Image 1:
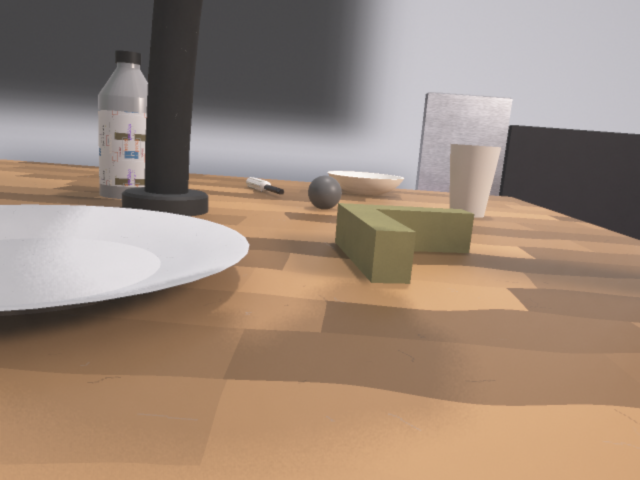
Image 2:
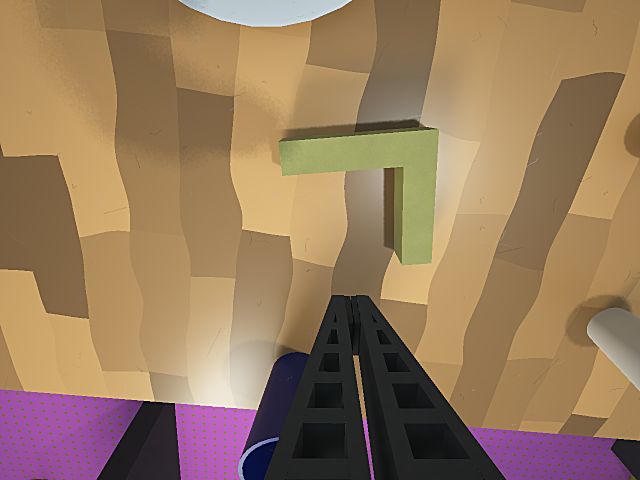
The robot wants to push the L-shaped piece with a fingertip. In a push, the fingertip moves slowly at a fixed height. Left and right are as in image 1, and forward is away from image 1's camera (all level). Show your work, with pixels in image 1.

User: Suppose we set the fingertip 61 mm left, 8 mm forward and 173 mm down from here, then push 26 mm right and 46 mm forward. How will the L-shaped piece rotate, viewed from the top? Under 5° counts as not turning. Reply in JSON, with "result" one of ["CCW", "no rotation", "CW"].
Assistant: Center of mass: (391, 233)
Path: (336, 221) to (365, 214)
Looking along the push, its line passes 25 mm left of the center of mass.
Pushing on the left turns it clockwise.
Answer: {"result": "CW"}
